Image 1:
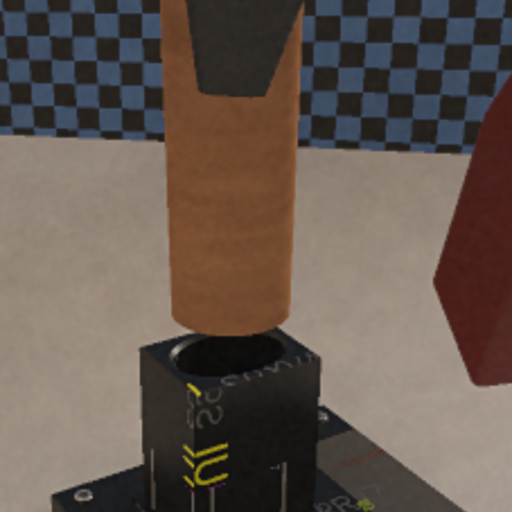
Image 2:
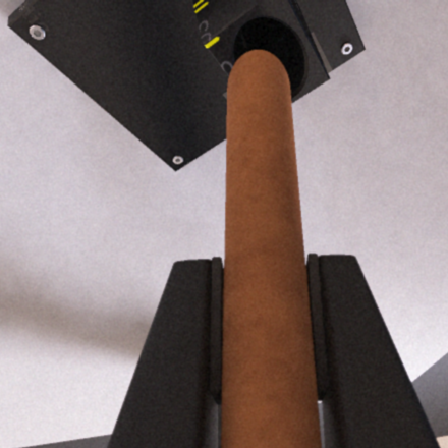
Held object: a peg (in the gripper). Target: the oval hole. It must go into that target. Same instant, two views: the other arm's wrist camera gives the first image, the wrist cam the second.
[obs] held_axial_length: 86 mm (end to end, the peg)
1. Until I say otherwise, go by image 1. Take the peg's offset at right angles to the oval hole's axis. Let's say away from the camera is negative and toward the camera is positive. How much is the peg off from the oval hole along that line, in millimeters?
+5 mm
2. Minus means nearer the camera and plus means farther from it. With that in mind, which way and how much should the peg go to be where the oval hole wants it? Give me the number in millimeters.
+5 mm
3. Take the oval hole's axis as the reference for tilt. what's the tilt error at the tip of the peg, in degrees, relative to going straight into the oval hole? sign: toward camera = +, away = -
-10°
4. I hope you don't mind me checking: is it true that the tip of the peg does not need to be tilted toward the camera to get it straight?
No
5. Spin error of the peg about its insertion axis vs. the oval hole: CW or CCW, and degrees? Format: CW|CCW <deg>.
CW 29
